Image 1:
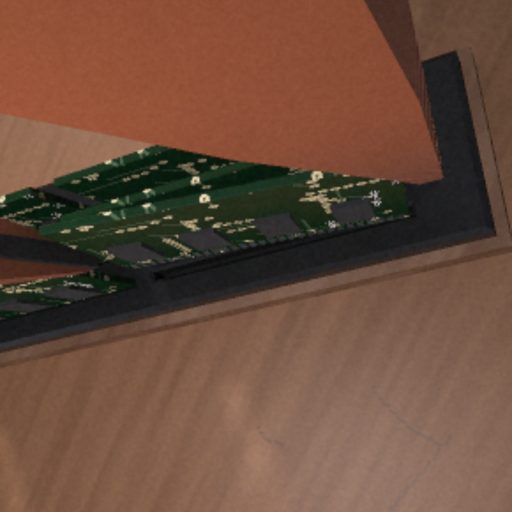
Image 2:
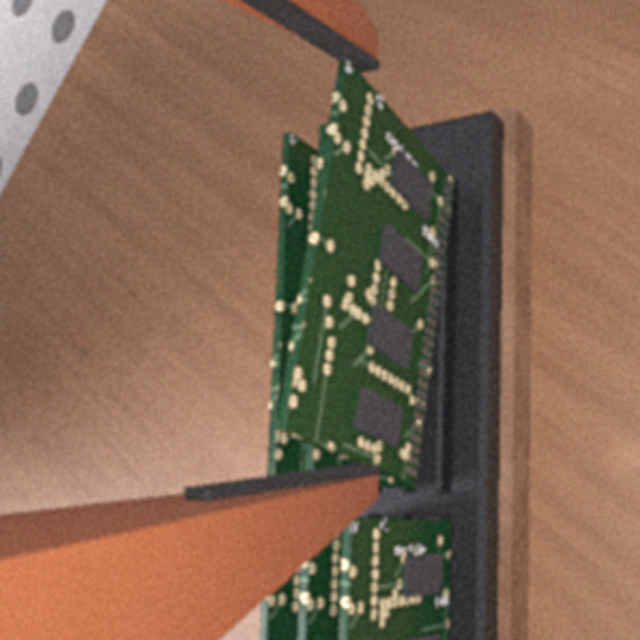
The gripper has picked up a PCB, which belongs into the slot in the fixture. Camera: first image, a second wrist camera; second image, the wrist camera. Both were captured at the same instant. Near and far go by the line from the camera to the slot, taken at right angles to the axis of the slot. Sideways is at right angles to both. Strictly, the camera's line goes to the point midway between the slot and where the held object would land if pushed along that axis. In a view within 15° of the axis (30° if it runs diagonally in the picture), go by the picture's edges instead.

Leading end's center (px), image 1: [263, 240]
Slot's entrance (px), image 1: [274, 245]
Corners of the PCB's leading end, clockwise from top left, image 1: [133, 261], [403, 210], [405, 218], [134, 268]
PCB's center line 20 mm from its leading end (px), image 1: [240, 221]
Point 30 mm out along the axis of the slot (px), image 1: [216, 223]
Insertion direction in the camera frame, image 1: [0.40, 0.03, 0.92]
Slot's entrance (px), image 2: [447, 333]
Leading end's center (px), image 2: [432, 326]
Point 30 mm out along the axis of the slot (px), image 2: [369, 299]
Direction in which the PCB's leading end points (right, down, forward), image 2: [0.50, 0.28, 0.82]
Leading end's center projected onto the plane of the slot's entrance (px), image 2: [447, 333]
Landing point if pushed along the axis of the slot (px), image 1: [274, 244]

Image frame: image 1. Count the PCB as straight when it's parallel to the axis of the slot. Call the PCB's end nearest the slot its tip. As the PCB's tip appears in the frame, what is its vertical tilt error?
Tip tilted down

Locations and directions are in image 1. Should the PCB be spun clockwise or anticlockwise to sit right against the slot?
anticlockwise

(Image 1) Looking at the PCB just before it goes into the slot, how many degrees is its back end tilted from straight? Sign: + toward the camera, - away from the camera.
+7°

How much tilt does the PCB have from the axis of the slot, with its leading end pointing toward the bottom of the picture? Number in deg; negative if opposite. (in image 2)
8

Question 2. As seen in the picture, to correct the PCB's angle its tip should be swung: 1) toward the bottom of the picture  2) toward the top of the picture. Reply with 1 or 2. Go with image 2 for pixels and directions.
2

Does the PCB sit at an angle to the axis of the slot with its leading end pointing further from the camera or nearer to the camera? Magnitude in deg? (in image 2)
4 deg nearer
